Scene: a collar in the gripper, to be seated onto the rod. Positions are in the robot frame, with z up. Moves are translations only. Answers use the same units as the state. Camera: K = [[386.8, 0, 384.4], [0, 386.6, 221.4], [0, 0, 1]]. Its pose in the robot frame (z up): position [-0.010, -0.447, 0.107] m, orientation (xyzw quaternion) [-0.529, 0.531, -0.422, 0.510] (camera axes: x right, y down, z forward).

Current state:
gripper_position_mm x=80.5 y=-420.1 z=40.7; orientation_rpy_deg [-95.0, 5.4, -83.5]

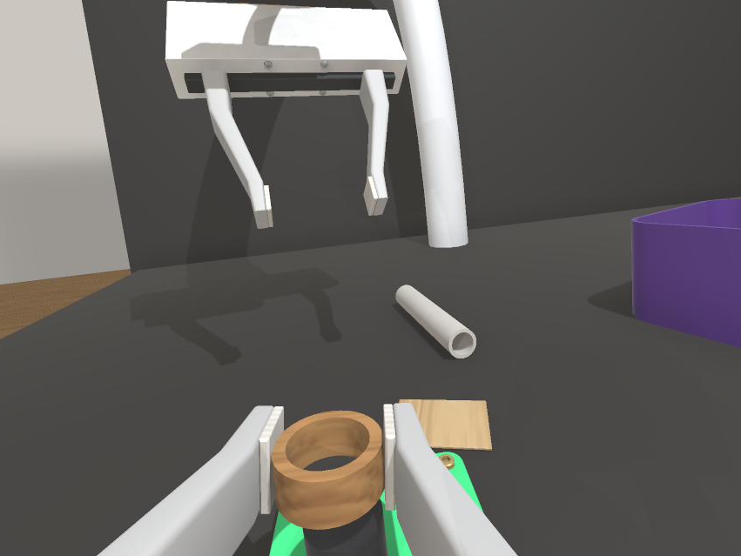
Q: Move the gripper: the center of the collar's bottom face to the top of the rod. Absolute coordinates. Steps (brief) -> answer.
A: Now at x=80.5 y=-420.1 z=40.7
Move by x=-2.1 y=-2.4 z=-5.9
x: 80.5 - 2.1 = 78.4
y: -420.1 - 2.4 = -422.5
z: 40.7 - 5.9 = 34.8
Answer: x=78.4 y=-422.5 z=34.8
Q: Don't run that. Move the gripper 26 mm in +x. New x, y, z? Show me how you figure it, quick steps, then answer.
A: Now at x=80.5 y=-420.1 z=40.7
Move by x=26.0 y=0.0 z=0.0
x: 80.5 + 26.0 = 106.5
y: -420.1 + 0.0 = -420.1
z: 40.7 + 0.0 = 40.7
Answer: x=106.5 y=-420.1 z=40.7
